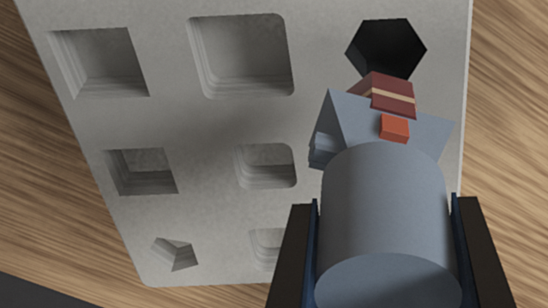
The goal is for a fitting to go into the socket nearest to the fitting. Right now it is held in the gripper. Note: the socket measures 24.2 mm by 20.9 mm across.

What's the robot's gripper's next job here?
Roll the fitting 21 degrees counterclockwise, as seen from its rear end. Shift the fitting 2.4 mm right and 1.6 mm toward the camera. Then slide it straight in.
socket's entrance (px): (385, 51)
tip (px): (380, 103)
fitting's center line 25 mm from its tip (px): (382, 166)
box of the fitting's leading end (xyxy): [343, 72, 415, 132]
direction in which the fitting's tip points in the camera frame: [-0.02, -0.66, 0.75]
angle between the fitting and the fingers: 5 degrees
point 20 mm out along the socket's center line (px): (388, 90)
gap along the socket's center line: 23.3 mm
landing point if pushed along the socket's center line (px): (377, 57)
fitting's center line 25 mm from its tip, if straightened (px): (382, 166)
